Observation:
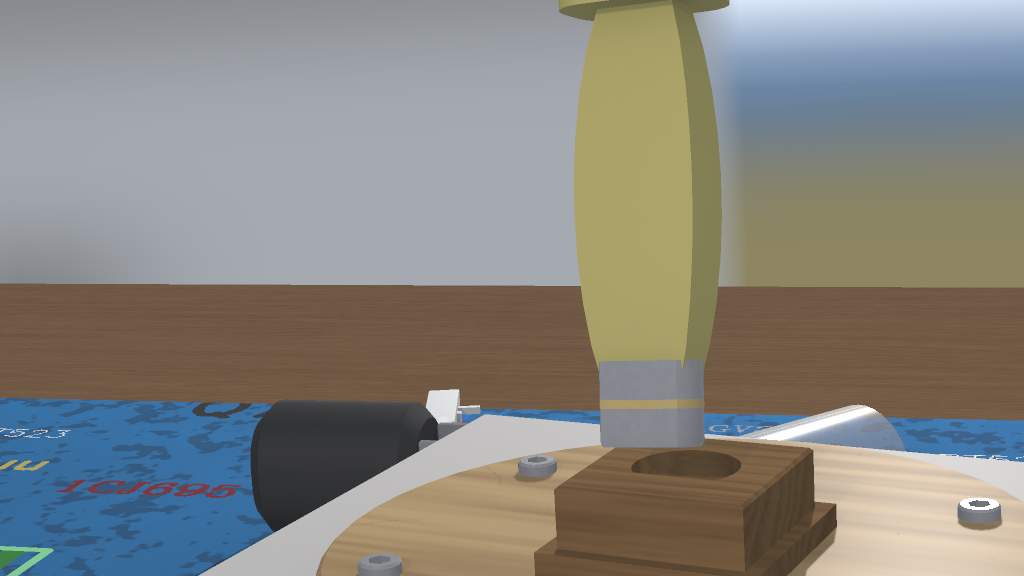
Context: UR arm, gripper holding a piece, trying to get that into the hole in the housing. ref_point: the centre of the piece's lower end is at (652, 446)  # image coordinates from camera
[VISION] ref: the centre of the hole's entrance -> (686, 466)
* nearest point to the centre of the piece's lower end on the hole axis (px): (684, 419)
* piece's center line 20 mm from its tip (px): (649, 265)
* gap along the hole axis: 5.7 mm
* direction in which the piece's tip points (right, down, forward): [0.02, 1.00, -0.04]
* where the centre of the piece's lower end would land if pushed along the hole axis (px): (654, 495)
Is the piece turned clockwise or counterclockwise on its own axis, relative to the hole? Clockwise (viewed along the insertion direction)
clockwise
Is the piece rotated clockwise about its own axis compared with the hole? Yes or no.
yes
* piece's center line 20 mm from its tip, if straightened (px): (644, 269)
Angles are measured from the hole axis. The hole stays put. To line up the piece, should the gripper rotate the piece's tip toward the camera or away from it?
Rotate the tip 15° away from the camera.
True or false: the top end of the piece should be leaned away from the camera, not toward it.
False
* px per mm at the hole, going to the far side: 2.6
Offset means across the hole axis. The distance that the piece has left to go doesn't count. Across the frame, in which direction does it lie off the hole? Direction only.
left
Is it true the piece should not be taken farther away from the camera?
No
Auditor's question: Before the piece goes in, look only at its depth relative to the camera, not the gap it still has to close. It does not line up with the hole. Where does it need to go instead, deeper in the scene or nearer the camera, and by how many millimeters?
Deeper in the scene, 10.4 mm
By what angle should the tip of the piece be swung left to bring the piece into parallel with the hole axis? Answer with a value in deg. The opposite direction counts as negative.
-1
